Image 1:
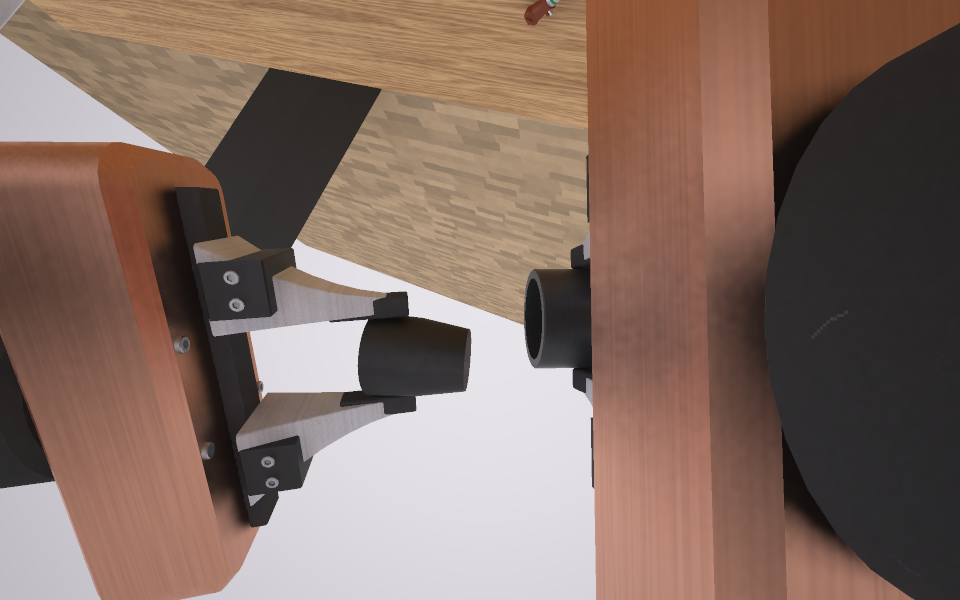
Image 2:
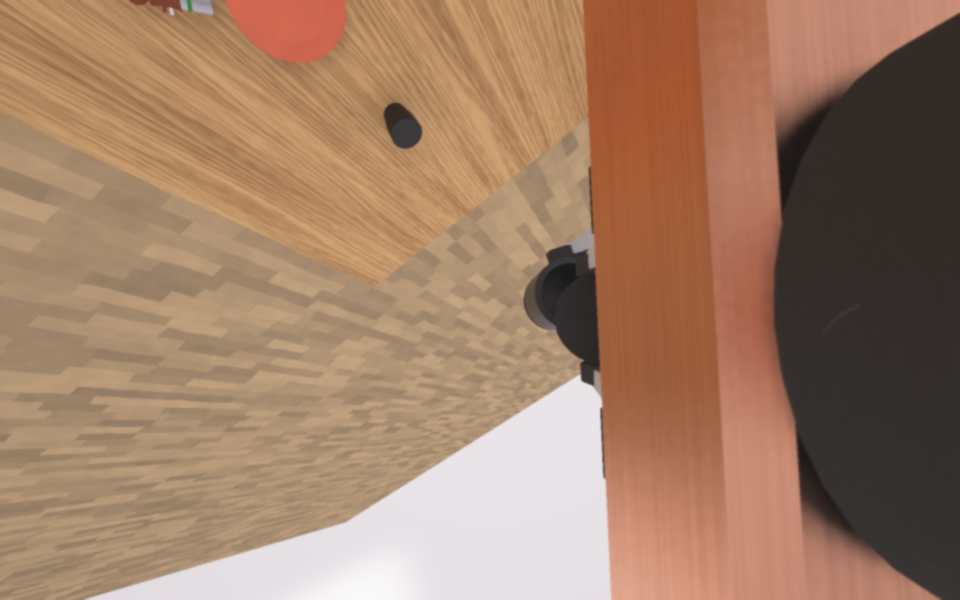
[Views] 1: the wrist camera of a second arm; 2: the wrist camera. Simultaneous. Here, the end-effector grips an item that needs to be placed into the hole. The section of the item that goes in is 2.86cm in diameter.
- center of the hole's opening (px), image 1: (532, 318)
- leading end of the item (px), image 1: (467, 359)
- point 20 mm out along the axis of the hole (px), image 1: (477, 319)
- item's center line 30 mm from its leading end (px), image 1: (387, 354)
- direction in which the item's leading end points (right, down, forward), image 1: [1.00, 0.06, -0.06]
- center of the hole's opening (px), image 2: (571, 292)
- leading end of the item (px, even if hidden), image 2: (587, 323)
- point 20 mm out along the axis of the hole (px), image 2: (583, 287)
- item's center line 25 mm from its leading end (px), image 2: (597, 319)
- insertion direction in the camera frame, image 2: [-0.03, 0.08, 1.00]
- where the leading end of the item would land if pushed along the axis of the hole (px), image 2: (573, 325)
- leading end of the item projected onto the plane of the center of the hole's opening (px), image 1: (530, 358)

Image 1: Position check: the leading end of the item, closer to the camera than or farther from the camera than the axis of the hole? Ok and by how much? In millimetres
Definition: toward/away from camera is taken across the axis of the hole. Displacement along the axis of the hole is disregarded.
farther, 5 mm

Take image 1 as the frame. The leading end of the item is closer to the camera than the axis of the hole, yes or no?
no

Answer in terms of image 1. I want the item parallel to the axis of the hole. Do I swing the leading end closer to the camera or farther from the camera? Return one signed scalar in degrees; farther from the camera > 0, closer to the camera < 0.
8

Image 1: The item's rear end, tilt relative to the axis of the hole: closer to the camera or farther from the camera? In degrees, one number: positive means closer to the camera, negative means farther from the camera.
-8

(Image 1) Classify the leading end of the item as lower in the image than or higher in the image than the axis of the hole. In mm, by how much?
lower, 15 mm

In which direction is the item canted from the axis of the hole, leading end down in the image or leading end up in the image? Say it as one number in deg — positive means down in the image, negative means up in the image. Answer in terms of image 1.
5

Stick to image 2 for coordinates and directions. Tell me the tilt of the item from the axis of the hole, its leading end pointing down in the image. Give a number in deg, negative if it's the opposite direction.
1
